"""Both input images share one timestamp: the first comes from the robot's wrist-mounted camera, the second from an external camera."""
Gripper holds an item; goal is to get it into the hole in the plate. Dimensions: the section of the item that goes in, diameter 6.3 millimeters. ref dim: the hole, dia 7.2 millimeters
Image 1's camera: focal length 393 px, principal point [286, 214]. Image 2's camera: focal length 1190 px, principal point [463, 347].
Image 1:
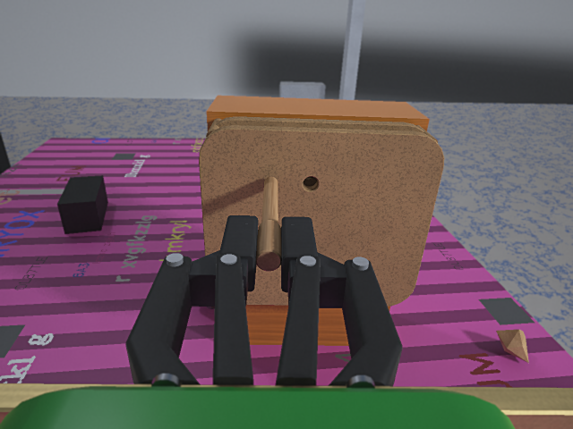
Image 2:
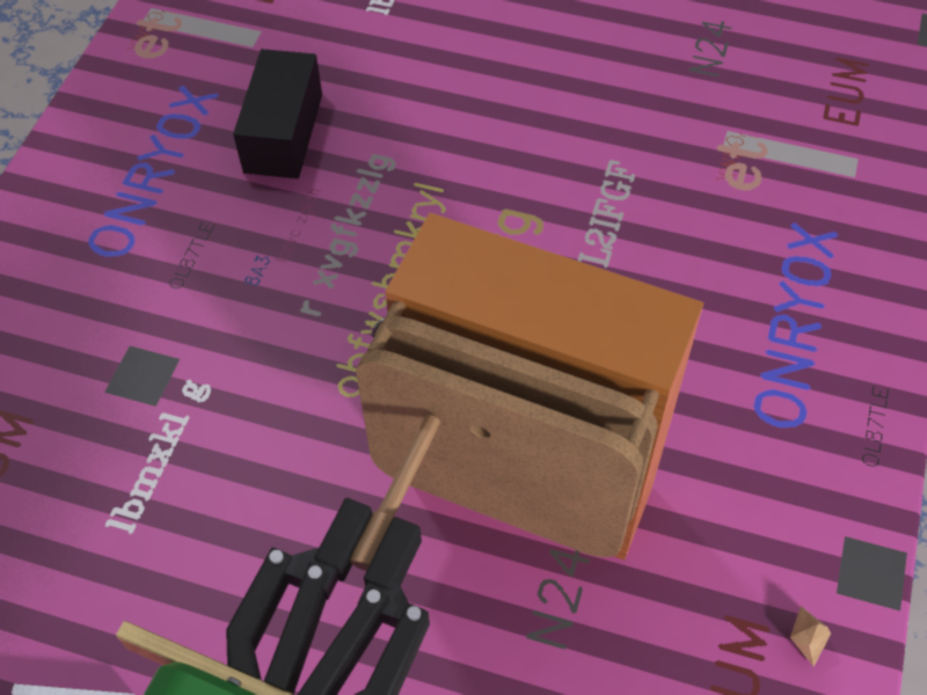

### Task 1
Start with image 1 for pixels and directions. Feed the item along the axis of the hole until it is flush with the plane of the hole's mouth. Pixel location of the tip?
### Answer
[271, 180]
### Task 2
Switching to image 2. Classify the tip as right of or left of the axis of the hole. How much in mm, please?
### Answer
Left, 18 mm
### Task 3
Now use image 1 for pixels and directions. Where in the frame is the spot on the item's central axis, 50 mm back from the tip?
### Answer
[269, 238]
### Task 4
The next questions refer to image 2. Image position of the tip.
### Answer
[433, 417]
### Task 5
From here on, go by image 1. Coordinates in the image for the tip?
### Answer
[271, 182]
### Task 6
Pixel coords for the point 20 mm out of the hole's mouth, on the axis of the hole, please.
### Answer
[314, 202]
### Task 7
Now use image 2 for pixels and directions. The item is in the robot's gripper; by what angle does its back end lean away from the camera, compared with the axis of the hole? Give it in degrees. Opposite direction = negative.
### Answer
0.0
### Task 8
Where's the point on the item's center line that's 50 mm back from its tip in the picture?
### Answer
[377, 531]
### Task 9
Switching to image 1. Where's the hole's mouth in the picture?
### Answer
[310, 184]
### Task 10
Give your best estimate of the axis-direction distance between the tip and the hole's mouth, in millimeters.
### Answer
2 mm
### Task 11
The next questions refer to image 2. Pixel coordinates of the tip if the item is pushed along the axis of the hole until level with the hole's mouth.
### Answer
[435, 414]
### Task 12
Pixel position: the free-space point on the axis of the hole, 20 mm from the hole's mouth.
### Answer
[459, 476]
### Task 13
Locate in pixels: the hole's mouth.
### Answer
[480, 432]
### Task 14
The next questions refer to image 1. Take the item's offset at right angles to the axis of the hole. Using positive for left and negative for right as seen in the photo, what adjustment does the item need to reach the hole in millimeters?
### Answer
-18 mm
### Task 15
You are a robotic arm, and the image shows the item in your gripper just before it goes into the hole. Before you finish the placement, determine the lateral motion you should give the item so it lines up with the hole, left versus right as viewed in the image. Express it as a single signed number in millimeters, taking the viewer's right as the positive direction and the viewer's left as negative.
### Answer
+18 mm
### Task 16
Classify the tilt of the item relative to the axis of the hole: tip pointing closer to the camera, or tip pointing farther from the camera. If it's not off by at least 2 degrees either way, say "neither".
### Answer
neither
